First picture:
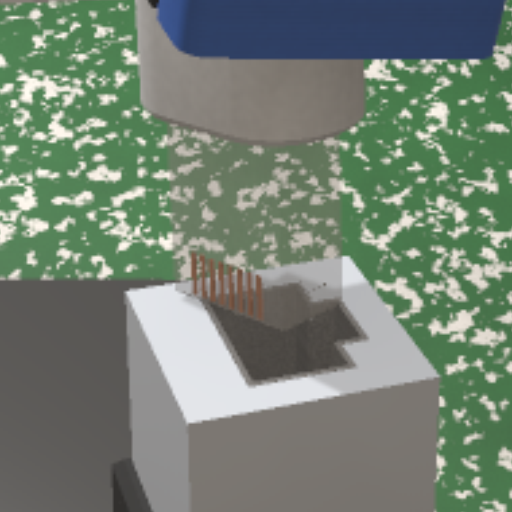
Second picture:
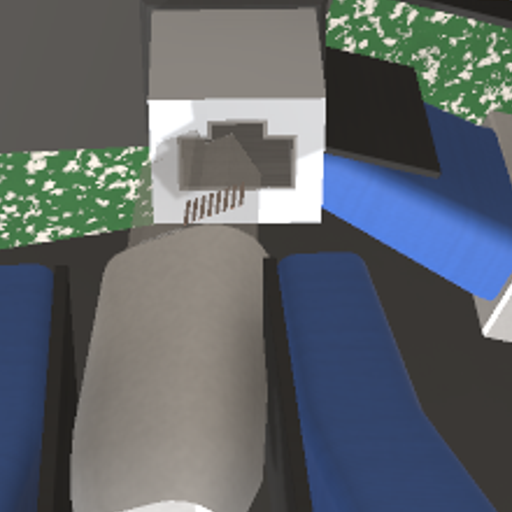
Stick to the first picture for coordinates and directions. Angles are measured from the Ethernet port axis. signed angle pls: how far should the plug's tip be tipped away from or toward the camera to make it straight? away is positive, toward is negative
+5°
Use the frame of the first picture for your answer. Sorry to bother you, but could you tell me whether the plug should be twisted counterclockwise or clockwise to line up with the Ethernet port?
Clockwise
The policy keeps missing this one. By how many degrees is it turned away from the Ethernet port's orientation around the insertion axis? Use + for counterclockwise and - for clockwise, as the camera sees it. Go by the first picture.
29°
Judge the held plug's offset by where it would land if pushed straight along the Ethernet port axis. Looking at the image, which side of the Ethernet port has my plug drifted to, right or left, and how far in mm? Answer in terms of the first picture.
Left, 1 mm
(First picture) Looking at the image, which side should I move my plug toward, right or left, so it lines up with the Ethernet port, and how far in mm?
Right, 1 mm
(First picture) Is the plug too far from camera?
Yes
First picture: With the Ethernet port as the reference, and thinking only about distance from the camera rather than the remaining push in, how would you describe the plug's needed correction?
Closer to the camera
